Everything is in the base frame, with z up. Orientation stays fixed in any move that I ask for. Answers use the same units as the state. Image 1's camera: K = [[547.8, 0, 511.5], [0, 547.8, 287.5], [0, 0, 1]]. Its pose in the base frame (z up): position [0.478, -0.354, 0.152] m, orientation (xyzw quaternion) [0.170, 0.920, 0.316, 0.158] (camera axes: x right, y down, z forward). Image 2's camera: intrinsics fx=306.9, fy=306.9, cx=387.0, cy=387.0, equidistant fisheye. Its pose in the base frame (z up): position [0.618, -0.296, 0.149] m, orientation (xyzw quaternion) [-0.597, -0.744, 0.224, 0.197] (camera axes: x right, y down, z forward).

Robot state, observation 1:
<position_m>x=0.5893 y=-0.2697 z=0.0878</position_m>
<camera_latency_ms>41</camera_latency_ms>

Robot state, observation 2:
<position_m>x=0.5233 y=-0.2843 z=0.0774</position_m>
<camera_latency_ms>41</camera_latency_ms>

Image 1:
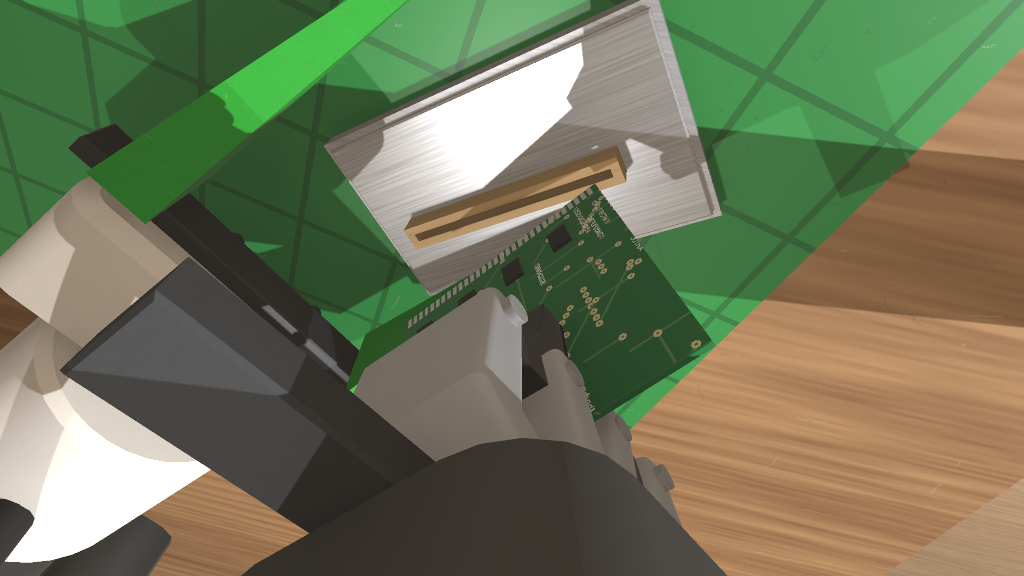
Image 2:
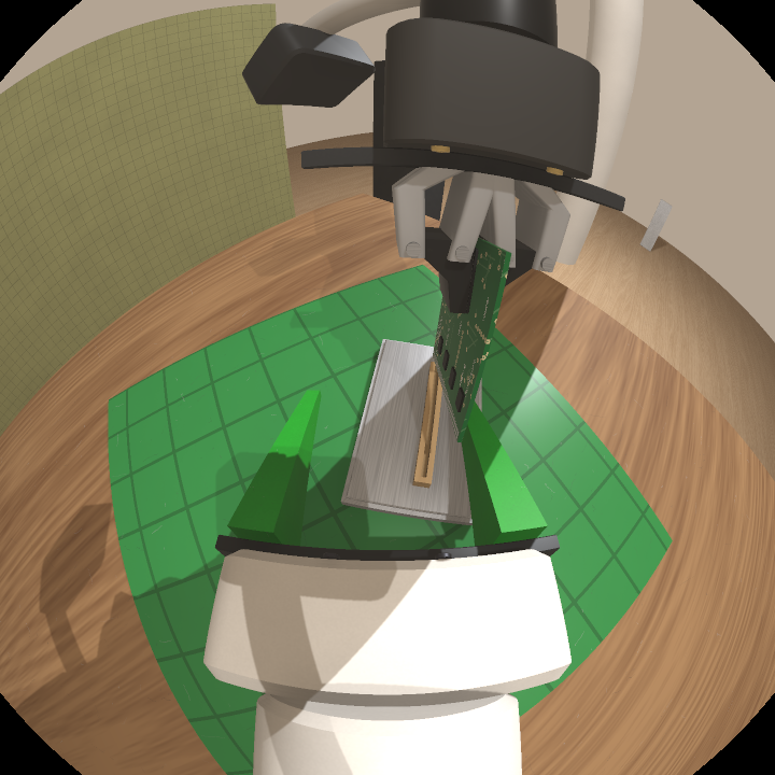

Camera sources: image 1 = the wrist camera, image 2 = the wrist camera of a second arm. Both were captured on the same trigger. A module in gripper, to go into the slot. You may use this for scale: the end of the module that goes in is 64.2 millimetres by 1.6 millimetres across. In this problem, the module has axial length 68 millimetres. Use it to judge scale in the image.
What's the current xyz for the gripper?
x=0.5233 y=-0.2843 z=0.0774

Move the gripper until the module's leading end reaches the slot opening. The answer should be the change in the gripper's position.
x=0.0008 y=-0.0026 z=-0.0219
